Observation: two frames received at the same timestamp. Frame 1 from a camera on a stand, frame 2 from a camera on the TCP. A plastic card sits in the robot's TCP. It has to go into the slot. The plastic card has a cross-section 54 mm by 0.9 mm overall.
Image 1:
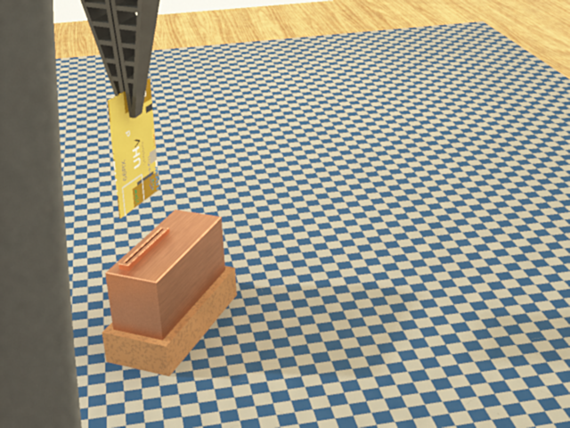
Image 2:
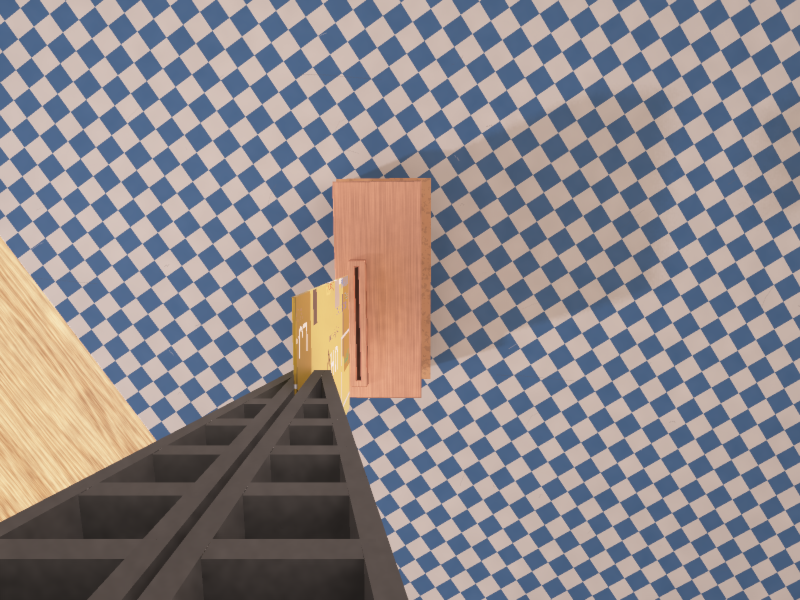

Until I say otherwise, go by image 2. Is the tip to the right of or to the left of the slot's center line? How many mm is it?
0.1 mm right

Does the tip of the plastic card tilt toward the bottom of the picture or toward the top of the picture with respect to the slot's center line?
Down

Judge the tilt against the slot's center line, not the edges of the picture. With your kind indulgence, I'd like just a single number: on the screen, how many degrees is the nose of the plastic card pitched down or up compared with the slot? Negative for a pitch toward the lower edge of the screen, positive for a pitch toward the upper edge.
-2°
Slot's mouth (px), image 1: (144,244)
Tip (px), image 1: (140,203)
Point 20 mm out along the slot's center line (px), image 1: (141,220)
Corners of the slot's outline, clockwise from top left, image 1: (124,261), (161,228), (163,228), (126,262)
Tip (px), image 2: (348,341)
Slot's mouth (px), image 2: (357,325)
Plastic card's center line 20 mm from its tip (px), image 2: (340,352)
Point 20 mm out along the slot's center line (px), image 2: (352,334)
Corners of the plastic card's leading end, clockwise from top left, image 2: (346,278), (348,278), (349,403), (347,403)
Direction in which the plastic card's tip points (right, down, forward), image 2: [0.03, -0.11, 0.99]
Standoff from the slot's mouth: 33.7 mm
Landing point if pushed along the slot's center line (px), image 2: (357,325)
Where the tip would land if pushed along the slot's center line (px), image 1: (144,244)
